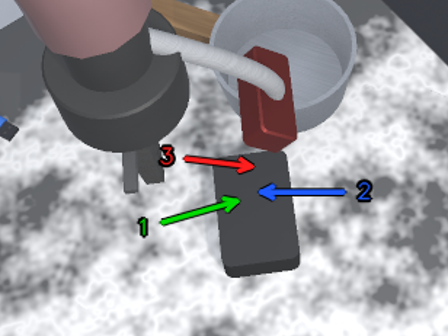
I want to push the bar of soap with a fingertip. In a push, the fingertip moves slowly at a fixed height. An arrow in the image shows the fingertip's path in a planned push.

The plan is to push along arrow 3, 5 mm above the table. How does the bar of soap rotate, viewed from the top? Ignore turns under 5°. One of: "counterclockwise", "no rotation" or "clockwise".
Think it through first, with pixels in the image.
The push goes from (186, 158) to (251, 166).
In the image, it goes mostly right.
The center of mass is at (256, 212).
The push's line passes above the center of mass.
Pushing right, above the center of mass, turns it clockwise.
Answer: clockwise
